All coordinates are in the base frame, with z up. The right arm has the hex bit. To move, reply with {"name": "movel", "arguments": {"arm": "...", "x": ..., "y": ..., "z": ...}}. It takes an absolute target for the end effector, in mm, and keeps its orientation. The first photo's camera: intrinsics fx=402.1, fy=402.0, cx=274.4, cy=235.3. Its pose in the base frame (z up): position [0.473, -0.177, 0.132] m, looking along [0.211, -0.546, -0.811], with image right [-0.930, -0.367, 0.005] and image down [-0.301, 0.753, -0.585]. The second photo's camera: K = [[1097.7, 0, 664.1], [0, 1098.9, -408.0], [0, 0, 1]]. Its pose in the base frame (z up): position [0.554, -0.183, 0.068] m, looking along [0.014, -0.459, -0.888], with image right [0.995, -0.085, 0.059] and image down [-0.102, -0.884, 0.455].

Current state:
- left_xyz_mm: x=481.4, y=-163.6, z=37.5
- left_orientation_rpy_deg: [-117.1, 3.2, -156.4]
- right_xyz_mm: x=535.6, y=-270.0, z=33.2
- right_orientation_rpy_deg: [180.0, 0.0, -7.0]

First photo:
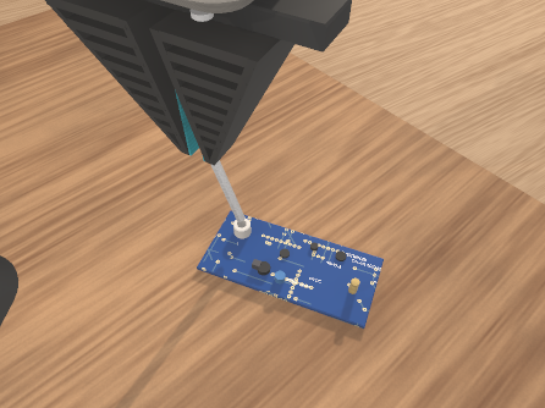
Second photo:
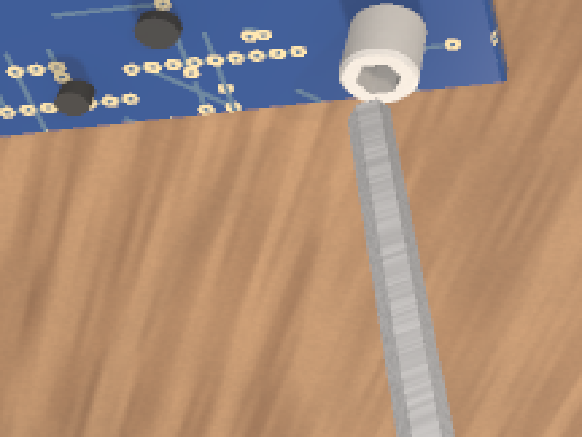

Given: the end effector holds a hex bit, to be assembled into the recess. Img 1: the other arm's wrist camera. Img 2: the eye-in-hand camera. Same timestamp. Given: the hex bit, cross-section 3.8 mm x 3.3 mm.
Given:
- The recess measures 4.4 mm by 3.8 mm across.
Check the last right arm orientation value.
[180.0, 0.0, -7.0]
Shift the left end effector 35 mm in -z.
{"name": "movel", "arguments": {"arm": "left", "x": 481.4, "y": -163.6, "z": 2.5}}
